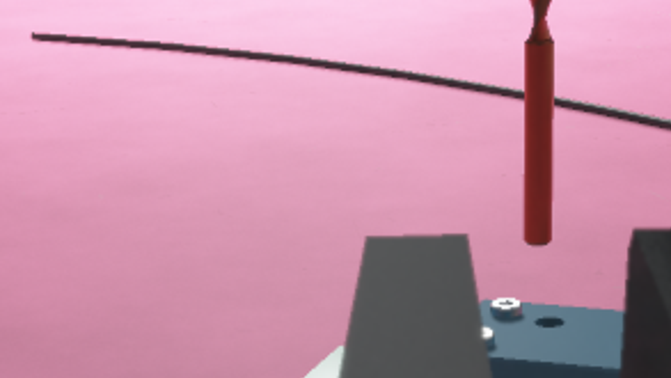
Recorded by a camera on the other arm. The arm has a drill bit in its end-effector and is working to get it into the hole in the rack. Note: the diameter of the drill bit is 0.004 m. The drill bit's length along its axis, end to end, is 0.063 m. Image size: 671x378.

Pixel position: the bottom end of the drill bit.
(537, 242)
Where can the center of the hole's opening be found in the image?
(549, 322)
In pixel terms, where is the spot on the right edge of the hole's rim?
(564, 322)
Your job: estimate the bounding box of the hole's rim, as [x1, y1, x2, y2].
[534, 317, 564, 327]
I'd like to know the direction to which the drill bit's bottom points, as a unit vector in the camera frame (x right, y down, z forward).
[0.02, 0.88, 0.48]
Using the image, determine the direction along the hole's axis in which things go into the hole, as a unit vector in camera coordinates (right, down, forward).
[0.03, 0.90, 0.44]
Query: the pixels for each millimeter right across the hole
6.9
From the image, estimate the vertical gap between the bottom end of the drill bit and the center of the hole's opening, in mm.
12.6
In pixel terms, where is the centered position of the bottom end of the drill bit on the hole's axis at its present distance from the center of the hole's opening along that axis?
(549, 238)
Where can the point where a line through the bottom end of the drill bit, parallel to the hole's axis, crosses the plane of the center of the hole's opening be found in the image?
(538, 326)
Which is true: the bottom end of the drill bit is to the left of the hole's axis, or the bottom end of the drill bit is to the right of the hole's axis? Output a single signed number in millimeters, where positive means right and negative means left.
-1.6
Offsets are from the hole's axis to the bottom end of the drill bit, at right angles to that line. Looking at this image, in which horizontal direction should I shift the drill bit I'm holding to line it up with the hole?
To the right.
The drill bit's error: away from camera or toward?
Toward the camera.
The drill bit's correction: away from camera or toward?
Away from the camera.
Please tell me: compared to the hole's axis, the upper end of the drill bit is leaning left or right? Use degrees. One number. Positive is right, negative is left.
1
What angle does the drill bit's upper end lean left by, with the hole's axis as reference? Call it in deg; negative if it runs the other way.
-1
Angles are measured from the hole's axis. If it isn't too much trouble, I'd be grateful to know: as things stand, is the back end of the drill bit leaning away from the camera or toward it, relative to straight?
Toward
